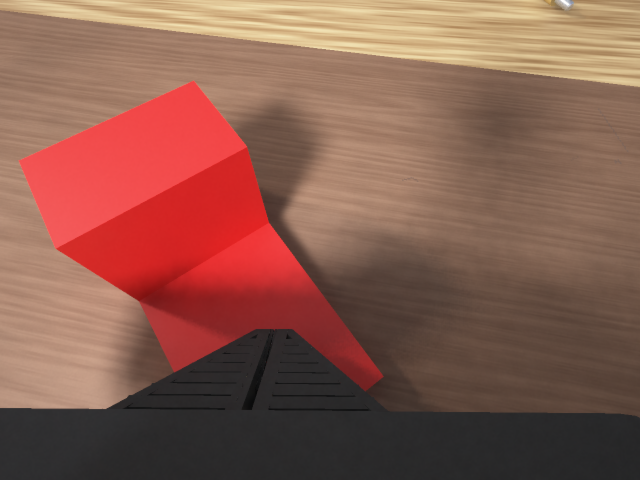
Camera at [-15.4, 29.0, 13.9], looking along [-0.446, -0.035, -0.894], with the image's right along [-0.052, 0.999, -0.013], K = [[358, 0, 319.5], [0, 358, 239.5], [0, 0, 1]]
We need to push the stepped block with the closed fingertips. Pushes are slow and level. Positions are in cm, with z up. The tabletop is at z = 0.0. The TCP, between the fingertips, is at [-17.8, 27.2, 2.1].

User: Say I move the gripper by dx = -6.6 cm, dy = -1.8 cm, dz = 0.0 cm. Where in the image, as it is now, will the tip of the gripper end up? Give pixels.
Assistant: [247, 169]

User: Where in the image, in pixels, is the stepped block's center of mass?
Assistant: [194, 241]

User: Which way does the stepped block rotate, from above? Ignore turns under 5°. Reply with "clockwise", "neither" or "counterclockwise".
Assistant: counterclockwise

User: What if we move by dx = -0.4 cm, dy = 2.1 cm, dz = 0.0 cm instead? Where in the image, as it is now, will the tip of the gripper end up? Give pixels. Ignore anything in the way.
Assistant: [338, 325]

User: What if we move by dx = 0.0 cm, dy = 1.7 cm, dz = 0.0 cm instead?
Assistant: [327, 337]

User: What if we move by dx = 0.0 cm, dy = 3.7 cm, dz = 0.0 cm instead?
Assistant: [388, 340]

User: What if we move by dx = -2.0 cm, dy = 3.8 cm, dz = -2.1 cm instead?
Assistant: [382, 300]

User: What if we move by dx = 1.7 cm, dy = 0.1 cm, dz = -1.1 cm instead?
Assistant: [275, 393]

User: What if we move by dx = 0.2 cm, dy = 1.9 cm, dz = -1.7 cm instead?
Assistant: [332, 354]
